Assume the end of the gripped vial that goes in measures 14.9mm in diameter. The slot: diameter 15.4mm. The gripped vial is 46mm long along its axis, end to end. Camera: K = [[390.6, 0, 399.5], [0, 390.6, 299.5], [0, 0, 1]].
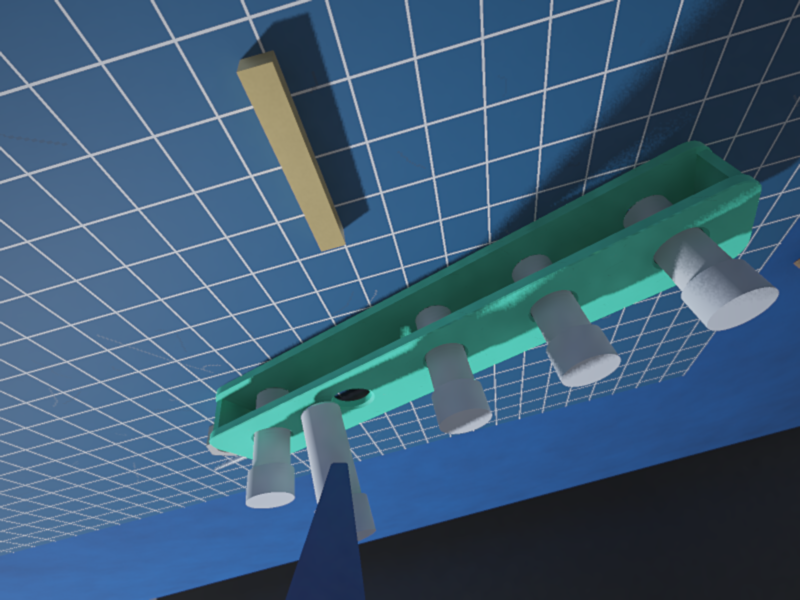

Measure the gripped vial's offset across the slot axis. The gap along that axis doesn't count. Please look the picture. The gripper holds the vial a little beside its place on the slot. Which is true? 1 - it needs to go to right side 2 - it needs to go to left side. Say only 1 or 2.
1

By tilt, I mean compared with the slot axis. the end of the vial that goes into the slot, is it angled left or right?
left

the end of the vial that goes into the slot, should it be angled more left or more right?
right
